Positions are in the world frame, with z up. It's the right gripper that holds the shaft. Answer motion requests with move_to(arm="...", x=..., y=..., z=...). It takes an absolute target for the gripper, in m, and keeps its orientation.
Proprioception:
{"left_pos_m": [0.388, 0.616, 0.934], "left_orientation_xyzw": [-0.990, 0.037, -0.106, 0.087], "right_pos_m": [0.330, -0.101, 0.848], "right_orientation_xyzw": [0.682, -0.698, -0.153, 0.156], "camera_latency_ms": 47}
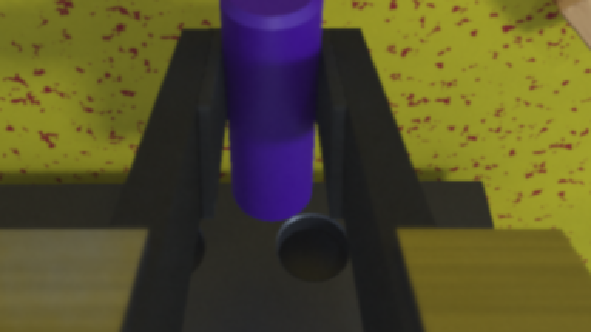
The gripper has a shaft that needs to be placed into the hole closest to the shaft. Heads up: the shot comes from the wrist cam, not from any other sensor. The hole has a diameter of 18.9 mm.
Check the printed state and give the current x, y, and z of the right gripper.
[0.330, -0.101, 0.848]
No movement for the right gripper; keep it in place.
move_to(arm="right", x=0.330, y=-0.101, z=0.848)
